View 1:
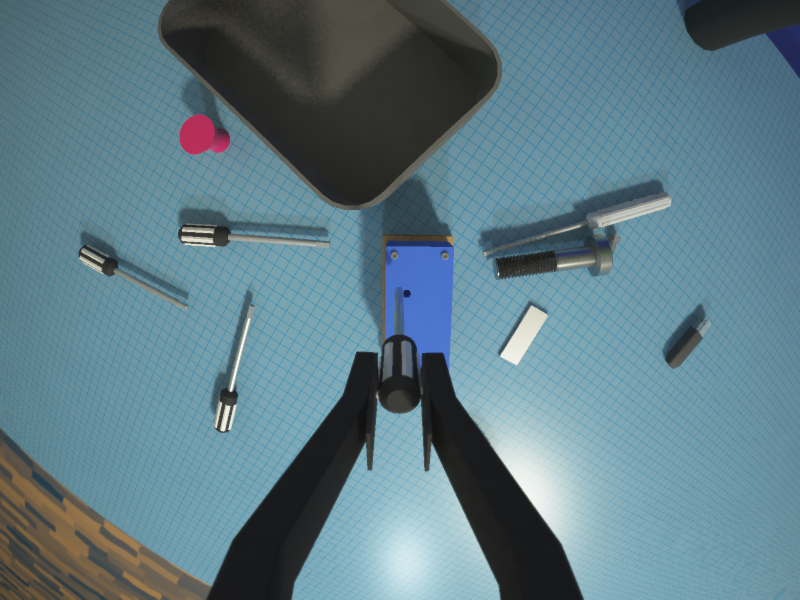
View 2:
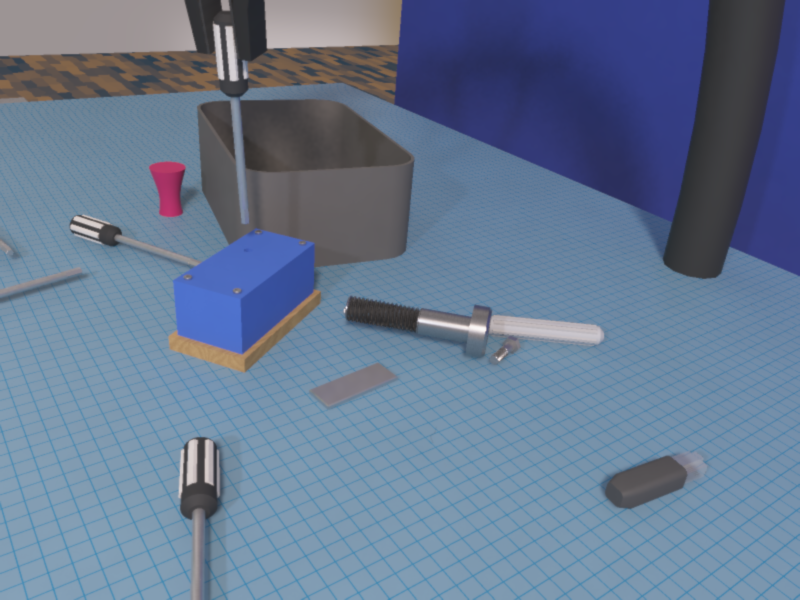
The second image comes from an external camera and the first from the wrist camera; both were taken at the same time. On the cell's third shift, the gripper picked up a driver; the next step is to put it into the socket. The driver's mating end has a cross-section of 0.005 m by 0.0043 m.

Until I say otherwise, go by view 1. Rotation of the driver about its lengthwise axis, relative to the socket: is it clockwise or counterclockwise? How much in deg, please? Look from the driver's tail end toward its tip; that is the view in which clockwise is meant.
Can't tell exactly from this view: somewhere between 7.0 degrees clockwise and 23.0 degrees counterclockwise. A closer look or another angle would help.
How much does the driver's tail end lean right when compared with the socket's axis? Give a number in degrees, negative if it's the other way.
0.5
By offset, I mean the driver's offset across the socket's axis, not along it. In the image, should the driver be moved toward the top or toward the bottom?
Bottom
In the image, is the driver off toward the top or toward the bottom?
Top
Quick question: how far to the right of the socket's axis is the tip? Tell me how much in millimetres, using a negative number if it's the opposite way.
-5
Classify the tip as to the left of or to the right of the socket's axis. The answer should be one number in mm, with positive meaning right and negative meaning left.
-5
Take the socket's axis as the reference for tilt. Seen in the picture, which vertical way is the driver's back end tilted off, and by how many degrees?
Down, 6.0°
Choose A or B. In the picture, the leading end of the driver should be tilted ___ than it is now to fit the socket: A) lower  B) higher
A
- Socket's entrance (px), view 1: [406, 293]
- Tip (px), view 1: [398, 290]
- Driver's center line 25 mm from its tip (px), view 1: [399, 305]
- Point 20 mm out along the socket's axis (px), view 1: [407, 301]
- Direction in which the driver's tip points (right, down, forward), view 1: [0.01, -0.34, 0.94]
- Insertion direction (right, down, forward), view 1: [0.01, -0.24, 0.97]
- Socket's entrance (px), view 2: [248, 250]
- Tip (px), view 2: [245, 222]
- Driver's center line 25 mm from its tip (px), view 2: [242, 183]
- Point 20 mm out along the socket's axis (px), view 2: [247, 218]
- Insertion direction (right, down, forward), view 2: [-0.08, 0.87, 0.48]
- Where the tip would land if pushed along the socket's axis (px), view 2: [246, 245]
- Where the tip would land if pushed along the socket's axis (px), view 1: [399, 285]
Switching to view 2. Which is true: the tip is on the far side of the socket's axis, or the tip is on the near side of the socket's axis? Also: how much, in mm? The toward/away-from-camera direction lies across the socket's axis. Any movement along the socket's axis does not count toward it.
7 mm to the far side
